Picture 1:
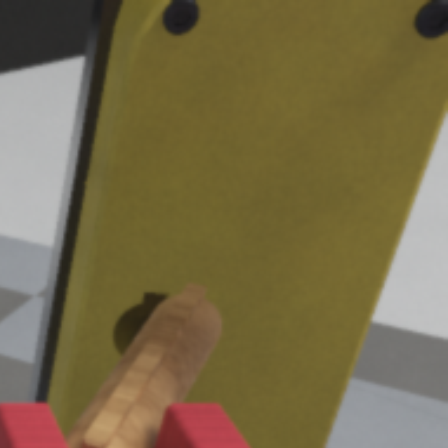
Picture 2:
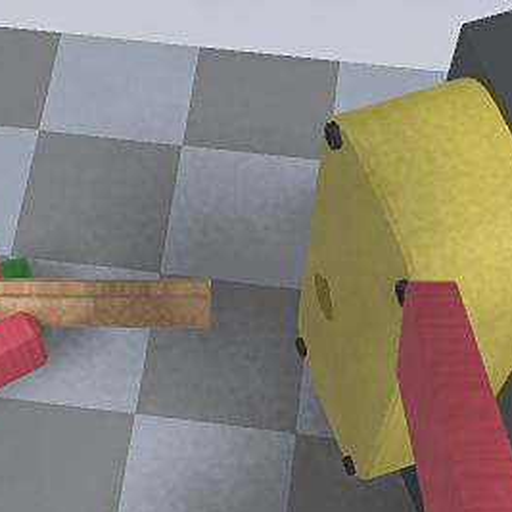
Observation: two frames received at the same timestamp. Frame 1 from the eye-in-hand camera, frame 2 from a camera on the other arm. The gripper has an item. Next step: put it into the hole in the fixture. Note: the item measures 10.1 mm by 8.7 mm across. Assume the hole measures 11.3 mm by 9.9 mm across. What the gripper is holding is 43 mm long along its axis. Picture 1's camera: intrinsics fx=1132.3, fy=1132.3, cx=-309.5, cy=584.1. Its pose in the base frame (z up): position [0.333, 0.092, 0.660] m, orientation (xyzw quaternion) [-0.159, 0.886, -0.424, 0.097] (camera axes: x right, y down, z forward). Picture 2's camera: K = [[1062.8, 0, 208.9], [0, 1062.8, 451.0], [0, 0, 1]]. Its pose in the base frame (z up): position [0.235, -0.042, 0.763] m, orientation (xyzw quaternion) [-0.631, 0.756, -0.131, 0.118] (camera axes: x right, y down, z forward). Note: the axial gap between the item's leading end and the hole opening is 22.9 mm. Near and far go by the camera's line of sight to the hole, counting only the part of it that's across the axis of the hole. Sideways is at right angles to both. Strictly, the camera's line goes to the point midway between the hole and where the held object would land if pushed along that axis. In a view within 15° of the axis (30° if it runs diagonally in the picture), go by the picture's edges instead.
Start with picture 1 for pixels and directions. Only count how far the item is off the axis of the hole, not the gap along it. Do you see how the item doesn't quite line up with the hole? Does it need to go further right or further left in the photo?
It needs to go further left.

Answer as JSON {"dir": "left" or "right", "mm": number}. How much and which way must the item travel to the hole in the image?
{"dir": "left", "mm": 5}

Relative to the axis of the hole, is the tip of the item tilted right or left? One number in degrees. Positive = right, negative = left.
18

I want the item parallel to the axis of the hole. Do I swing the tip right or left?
Left

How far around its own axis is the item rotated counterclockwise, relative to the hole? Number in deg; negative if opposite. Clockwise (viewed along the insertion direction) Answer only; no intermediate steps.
-2

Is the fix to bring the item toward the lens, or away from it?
Away from the lens, 11 mm.
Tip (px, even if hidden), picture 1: (186, 325)
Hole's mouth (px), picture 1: (147, 332)
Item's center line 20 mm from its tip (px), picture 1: (142, 393)
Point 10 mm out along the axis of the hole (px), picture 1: (153, 363)
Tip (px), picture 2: (210, 303)
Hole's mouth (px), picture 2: (323, 297)
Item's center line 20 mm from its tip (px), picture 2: (99, 303)
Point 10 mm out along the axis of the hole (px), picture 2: (274, 312)
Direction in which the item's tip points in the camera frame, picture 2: [1.00, 0.01, -0.03]
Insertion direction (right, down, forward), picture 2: [0.95, -0.30, 0.10]
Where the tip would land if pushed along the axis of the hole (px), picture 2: (330, 267)
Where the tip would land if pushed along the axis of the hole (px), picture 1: (169, 255)
